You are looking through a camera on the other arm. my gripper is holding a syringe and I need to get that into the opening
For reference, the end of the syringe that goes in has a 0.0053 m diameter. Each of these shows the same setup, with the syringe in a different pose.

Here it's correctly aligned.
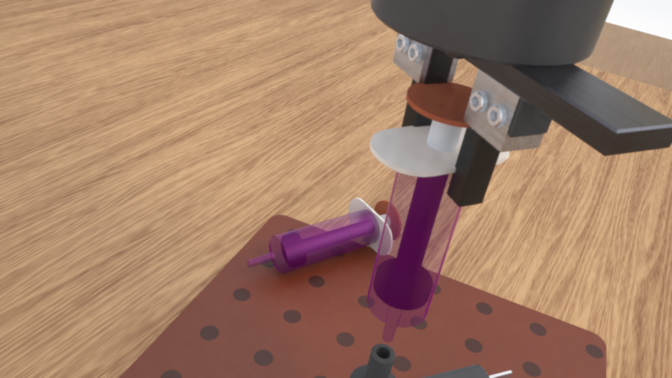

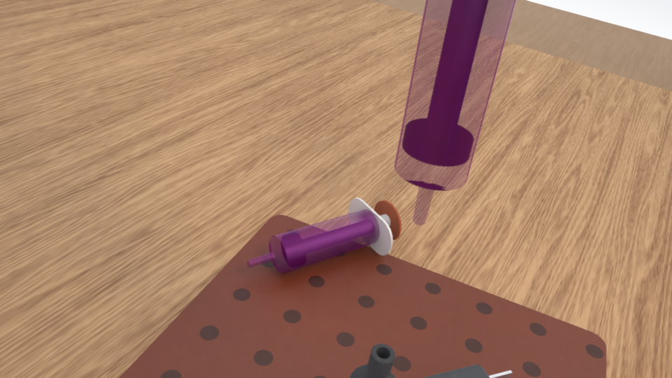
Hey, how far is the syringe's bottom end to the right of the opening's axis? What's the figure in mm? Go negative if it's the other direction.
-0.4
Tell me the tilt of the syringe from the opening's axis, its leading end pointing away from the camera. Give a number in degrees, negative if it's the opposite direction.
-2
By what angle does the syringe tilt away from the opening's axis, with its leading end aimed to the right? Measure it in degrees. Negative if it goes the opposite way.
2
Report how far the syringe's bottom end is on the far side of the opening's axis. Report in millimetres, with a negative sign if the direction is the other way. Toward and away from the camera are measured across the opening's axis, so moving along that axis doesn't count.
-1.3
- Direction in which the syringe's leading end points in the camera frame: [-0.11, 0.85, 0.52]
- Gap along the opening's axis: 68.9 mm

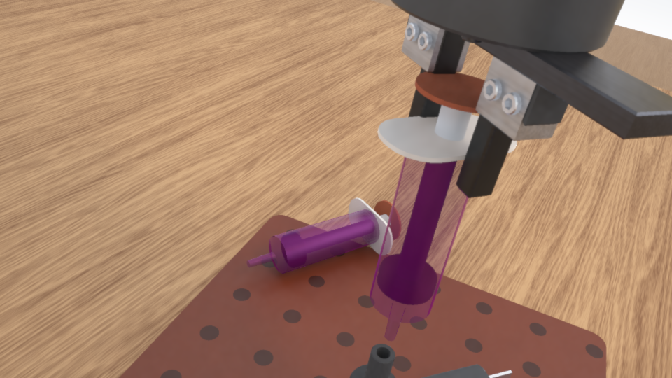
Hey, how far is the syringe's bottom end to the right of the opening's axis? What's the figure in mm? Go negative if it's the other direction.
0.8
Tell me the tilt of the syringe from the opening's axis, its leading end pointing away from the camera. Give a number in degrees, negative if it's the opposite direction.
-3
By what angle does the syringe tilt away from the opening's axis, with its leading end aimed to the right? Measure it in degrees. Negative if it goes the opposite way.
0
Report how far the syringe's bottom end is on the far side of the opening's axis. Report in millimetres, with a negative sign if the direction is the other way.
-1.8
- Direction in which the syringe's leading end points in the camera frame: [-0.16, 0.84, 0.52]
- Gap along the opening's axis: 11.9 mm

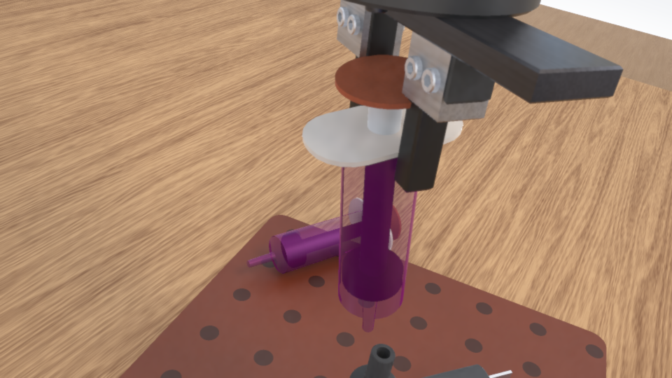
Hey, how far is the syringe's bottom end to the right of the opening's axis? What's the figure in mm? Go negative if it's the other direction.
-8.4
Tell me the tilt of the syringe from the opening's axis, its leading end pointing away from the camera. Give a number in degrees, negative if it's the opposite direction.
6
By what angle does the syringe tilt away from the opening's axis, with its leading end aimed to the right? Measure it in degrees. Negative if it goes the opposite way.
6
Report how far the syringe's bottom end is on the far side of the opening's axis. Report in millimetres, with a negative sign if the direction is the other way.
-7.2
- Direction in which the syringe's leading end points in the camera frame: [-0.02, 0.79, 0.62]
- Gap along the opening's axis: 19.1 mm

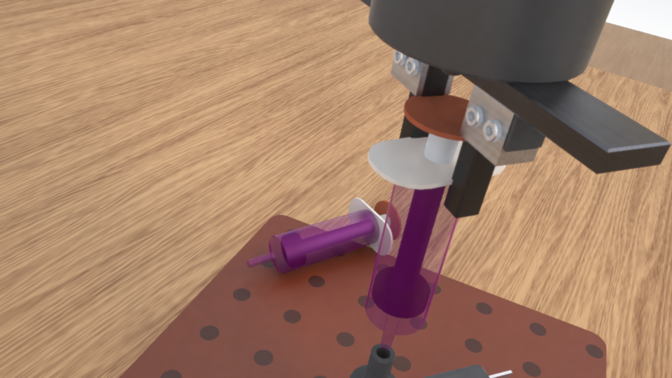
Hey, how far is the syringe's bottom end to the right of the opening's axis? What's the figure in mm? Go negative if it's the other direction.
0.1
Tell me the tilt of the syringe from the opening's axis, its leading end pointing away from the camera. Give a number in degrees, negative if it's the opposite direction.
0
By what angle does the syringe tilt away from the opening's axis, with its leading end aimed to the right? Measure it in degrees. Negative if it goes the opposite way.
0
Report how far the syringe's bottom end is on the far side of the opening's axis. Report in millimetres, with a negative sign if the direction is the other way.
0.1
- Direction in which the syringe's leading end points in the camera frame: [-0.14, 0.82, 0.56]
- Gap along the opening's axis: 4.4 mm

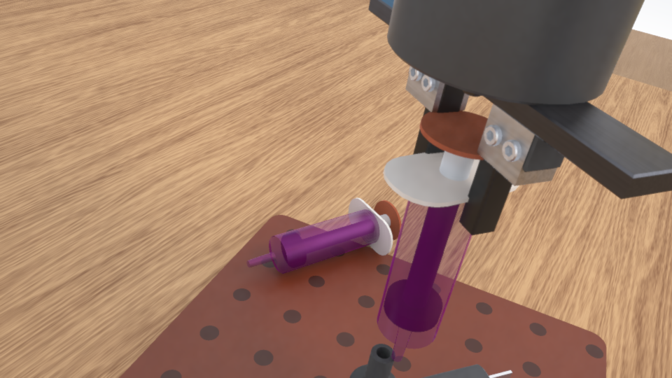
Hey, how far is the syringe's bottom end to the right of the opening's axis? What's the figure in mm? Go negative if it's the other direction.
5.6
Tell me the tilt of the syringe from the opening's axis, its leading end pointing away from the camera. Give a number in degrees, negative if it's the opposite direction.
0
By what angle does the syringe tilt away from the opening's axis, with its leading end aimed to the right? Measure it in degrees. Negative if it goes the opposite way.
0
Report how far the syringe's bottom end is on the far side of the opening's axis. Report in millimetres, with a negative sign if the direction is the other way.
-0.7
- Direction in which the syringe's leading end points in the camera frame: [-0.14, 0.82, 0.56]
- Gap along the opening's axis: 0.7 mm

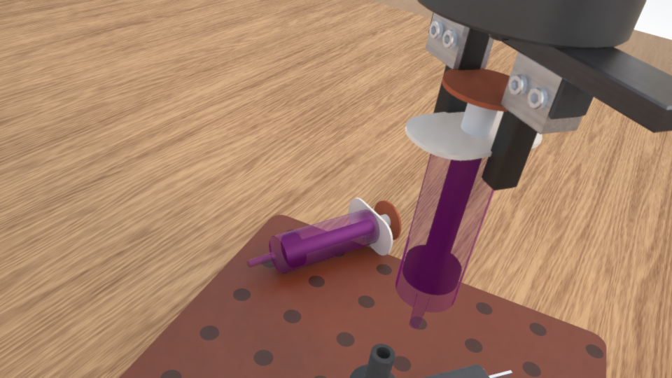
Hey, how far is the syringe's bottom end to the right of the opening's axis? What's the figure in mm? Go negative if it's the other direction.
8.7
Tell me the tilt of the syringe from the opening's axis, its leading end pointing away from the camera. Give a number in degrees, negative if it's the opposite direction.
0
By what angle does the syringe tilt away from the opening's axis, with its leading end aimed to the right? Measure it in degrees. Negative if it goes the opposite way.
0
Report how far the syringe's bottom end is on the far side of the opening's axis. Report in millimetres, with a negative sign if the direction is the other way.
8.0
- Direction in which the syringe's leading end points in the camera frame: [-0.14, 0.82, 0.56]
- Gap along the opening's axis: 12.8 mm

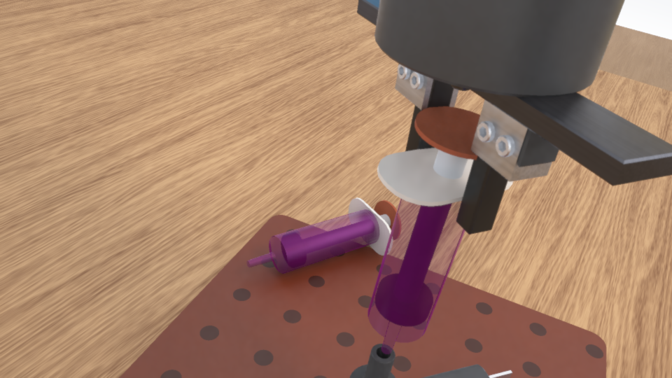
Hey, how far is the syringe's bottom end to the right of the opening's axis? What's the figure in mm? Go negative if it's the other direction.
0.9
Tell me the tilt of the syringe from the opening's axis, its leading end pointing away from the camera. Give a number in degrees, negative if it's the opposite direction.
1
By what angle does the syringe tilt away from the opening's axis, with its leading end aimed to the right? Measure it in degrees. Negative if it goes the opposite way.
-2
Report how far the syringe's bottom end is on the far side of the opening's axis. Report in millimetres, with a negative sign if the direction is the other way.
0.8
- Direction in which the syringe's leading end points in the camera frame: [-0.16, 0.80, 0.58]
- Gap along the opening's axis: 1.3 mm
